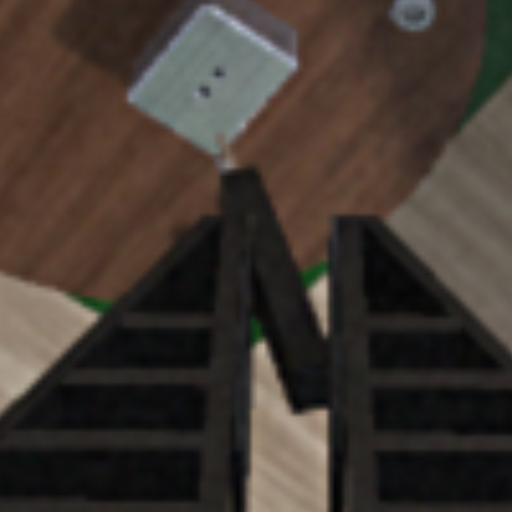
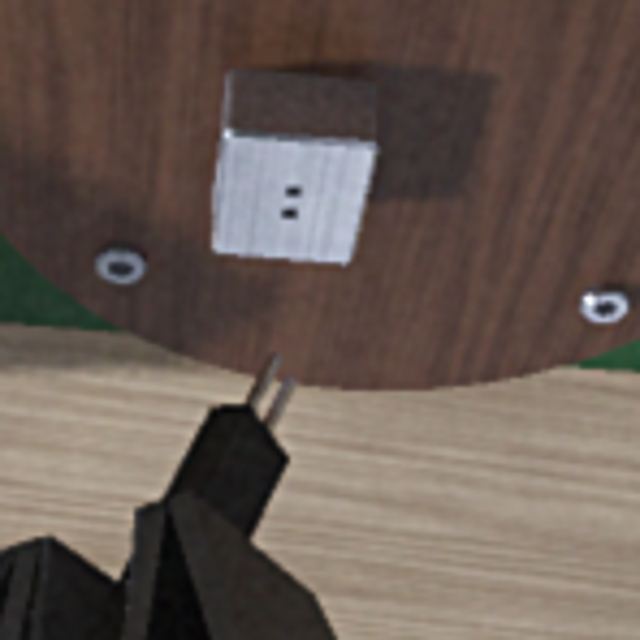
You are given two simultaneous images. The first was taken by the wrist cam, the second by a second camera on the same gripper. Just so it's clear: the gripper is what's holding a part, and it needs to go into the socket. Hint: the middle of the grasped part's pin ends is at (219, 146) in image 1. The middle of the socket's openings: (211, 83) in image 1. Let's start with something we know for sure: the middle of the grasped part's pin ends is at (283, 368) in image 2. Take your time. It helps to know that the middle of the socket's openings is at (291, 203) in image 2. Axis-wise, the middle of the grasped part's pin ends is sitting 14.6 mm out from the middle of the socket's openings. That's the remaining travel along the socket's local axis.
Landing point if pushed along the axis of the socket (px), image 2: (286, 220)
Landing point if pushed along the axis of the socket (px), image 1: (225, 70)
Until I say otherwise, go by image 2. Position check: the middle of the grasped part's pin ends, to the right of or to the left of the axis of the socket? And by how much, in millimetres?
Left, 0.4 mm
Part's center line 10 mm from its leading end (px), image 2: (230, 472)
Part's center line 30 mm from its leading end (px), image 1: (314, 389)
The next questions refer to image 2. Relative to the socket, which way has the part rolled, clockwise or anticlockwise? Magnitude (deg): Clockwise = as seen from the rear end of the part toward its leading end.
Unclear from this view: probably between 7.0° anticlockwise and 43.0° anticlockwise. I'd look again from closer, or from another side.
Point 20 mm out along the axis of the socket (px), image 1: (201, 192)
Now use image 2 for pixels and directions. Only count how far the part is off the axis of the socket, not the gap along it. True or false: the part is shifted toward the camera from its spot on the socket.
False
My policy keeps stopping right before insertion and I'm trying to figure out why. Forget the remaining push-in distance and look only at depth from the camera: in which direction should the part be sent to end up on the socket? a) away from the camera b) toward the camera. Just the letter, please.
b
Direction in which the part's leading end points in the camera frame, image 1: [-0.30, -0.63, 0.72]
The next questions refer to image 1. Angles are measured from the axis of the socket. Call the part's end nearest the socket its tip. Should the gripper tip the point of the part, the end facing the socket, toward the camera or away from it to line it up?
Away from it
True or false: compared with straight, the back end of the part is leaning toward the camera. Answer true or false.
false
